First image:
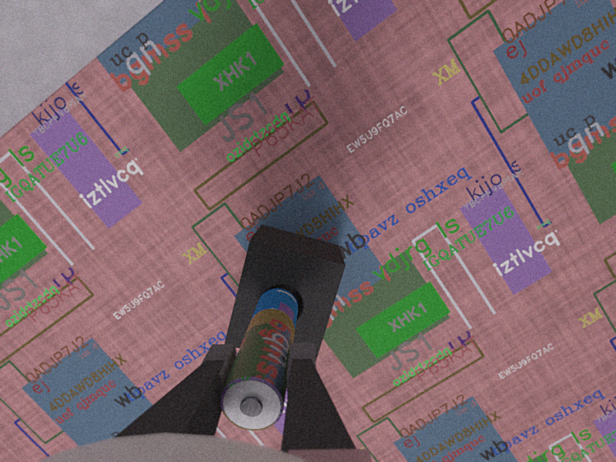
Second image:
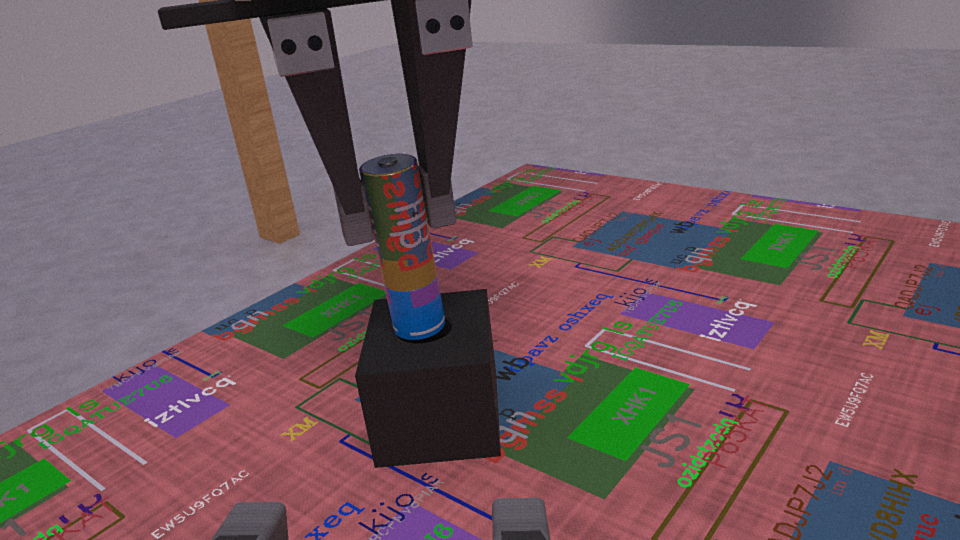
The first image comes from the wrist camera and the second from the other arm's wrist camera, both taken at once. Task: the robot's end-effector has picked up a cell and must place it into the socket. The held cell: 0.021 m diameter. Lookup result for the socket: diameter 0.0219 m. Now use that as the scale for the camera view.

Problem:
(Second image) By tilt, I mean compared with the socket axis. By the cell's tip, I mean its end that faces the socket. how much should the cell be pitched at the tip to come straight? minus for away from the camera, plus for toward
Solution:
+3°

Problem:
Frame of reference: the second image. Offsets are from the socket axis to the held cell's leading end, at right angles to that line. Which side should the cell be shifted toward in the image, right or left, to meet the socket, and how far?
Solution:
Right, 2 mm

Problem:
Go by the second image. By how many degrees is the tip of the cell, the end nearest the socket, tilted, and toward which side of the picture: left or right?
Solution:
2° to the right
